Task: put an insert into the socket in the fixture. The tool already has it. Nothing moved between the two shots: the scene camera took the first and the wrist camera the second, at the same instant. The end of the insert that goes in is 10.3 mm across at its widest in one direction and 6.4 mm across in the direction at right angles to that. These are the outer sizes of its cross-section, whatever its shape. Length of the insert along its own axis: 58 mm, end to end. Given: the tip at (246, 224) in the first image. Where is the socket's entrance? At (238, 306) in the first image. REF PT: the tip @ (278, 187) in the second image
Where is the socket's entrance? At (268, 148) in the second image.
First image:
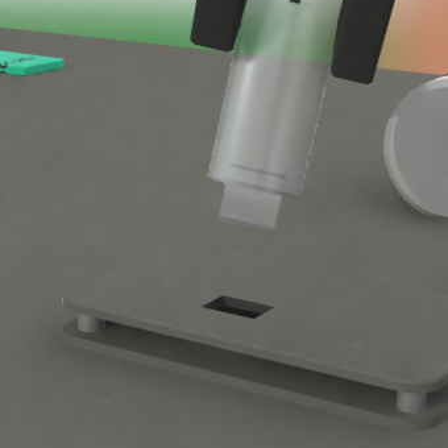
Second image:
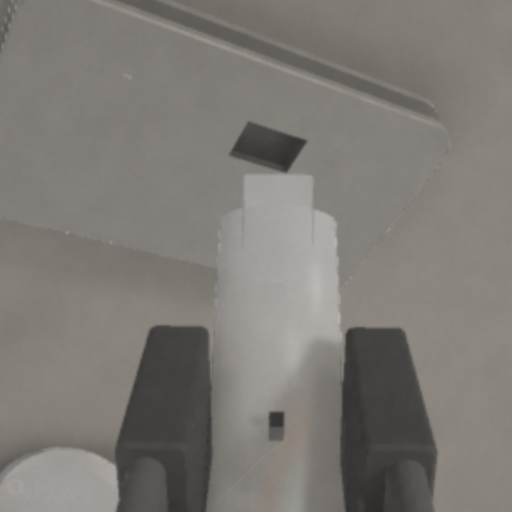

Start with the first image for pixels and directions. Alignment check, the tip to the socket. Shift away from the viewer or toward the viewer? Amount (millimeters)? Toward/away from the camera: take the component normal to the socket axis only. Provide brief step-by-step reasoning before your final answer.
The first image: tip at (246, 224), socket at (238, 306)
The second image: tip at (278, 187), socket at (268, 148)
Let g be the gap along the axis, d the offset away from the first image's camera, and s the offset to the right in the first image
s ≈ 1.1 mm
In the first image it looks 14.8 mm out along the axis: 0.94 g + 0.34 d = 14.8
In the second image it looks 6.2 mm out along the axis: 0.63 g + 0.76 d - 0.12 s = 6.2
Solving: g = 18.2 mm, d = -6.7 mm
Answer: away, 6.7 mm
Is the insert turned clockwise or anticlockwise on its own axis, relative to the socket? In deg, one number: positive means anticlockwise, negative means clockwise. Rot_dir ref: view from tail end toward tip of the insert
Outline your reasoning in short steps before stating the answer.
Across its tip, its midline runs from (219, 218) to (272, 230)
Matched to the socket, that would run from (223, 217) to (269, 231)
So it's rolled about 28° anticlockwise
Answer: 28
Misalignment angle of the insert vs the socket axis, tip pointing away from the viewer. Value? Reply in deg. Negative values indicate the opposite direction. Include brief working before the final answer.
If it were straight, the insert would be seen about 74° from end-on
It's seen about 82° from end-on
Its tail end leans 82 - 74 = 8° away from the viewer, so its tip points toward the viewer
Answer: -8
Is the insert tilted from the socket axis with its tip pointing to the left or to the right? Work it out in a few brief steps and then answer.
Tip at (246, 224)
30 mm back along its center line: (282, 59)
If it were straight, that would be at (250, 57)
The difference has a component of 32.2 px to the right
At about 5.76 px/mm, that's 32.2 / 5.76 = 5.6 mm
Its tail end leans asin(5.6 / 30) = 11° that way, so its tip points to the left
Answer: left
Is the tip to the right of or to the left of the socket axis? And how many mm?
right, 1.1 mm
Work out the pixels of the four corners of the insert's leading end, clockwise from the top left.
(220, 216), (272, 227), (272, 232), (218, 220)
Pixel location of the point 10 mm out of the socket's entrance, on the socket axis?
(239, 256)
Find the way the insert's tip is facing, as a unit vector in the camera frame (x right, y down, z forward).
[-0.22, 0.96, 0.15]
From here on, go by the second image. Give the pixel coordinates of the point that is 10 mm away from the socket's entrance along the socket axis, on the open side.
(278, 185)
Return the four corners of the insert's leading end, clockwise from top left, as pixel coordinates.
(245, 173), (311, 174), (309, 200), (246, 200)
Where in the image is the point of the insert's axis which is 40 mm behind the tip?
(276, 434)
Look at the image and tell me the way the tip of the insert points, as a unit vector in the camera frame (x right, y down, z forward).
[0.01, -0.80, 0.60]
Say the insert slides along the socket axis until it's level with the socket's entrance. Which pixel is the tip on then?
(259, 116)
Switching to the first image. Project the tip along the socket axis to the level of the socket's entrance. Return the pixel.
(243, 320)
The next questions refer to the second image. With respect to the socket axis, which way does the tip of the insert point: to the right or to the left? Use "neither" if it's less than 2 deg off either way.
right
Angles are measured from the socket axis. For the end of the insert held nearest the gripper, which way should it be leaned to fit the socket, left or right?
right
